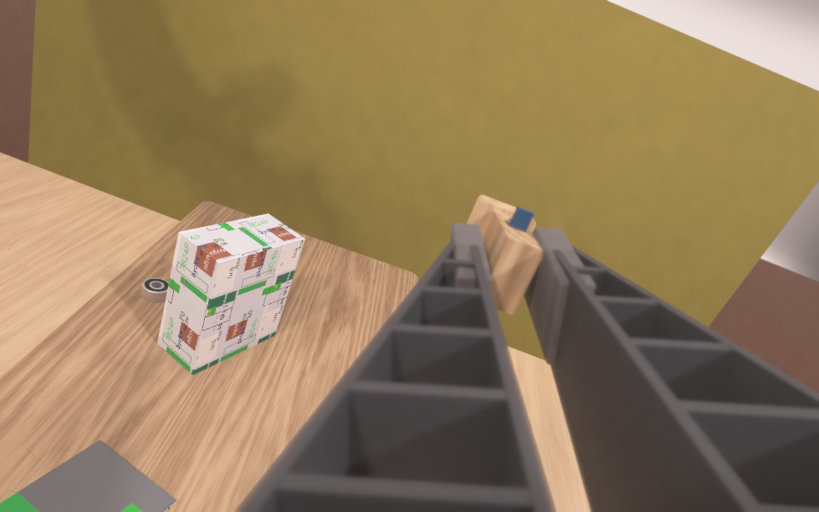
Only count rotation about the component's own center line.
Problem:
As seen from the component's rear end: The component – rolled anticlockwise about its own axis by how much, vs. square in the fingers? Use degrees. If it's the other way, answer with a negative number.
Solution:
-18

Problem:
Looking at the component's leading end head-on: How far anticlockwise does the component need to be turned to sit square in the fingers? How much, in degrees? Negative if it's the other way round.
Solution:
-18

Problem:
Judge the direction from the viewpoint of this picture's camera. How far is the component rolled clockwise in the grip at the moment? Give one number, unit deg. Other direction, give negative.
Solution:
18

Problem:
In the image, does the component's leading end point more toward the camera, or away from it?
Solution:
Away

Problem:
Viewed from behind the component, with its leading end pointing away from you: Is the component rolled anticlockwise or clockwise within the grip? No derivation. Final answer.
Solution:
Clockwise
